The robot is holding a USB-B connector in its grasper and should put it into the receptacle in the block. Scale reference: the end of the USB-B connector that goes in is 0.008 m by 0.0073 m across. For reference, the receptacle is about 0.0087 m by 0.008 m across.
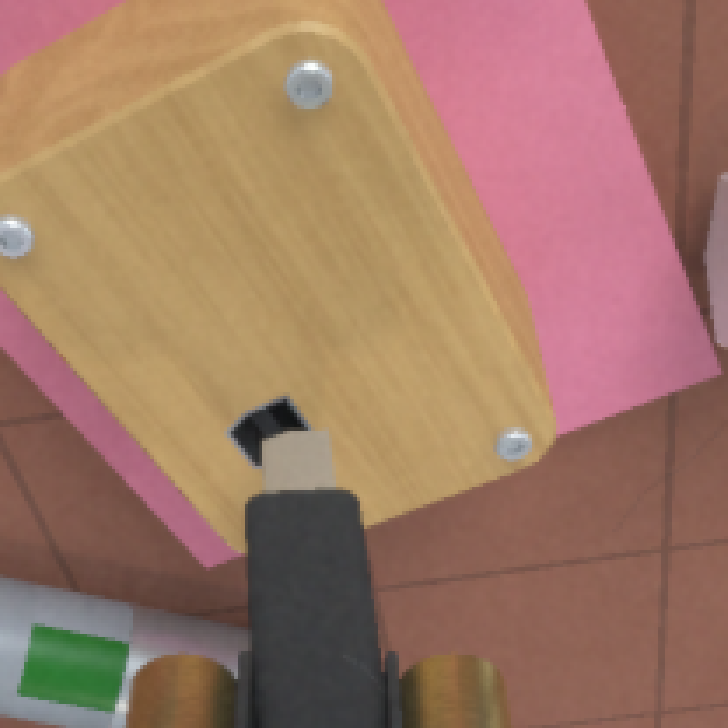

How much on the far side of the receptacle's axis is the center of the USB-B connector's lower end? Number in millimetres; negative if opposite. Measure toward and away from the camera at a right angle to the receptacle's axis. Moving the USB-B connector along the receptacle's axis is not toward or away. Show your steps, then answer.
Tip at [295, 458], receptacle at [273, 436]
Gap along the axis ≈ 5.1 mm
Pushed straight in, it lands at [294, 426]
Its miss has a component of 9.6 px towards the camera
Scale that way ≈ 6.49 px/mm
Offset = 9.6 / 6.49 = 1.5 mm
Answer: -1.5
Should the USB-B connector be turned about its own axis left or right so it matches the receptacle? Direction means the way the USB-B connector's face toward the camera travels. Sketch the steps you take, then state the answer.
Across its tip, its midline runs from [262, 459] to [328, 456]
Matched to the receptacle, that would run from [266, 471] to [324, 444]
So it's rolled about 28° right
Answer: Left
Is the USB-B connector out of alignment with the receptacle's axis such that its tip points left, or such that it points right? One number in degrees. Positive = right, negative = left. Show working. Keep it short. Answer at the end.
Tip at [295, 458]
30 mm back along its center line: [314, 663]
If it were straight, that would be at [302, 680]
The difference has a component of 12.4 px right
At about 10.62 px/mm, that's 12.4 / 10.62 = 1.2 mm
Its back end leans asin(1.2 / 30) = 2° that way, so its tip points left
Answer: -2
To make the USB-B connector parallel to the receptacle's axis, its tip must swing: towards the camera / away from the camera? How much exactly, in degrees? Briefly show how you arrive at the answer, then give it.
Tip at [295, 458]
30 mm back along its center line: [314, 663]
If it were straight, that would be at [302, 680]
The difference has a component of 15.2 px towards the camera
At about 6.27 px/mm, that's 15.2 / 6.27 = 2.4 mm
Its back end leans asin(2.4 / 30) = 5° that way, so its tip points away from the camera
Answer: Towards, 5 deg
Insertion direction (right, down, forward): [-0.03, -0.76, 0.65]
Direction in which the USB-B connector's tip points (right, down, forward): [-0.07, -0.70, 0.71]
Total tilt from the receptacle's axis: 5 deg
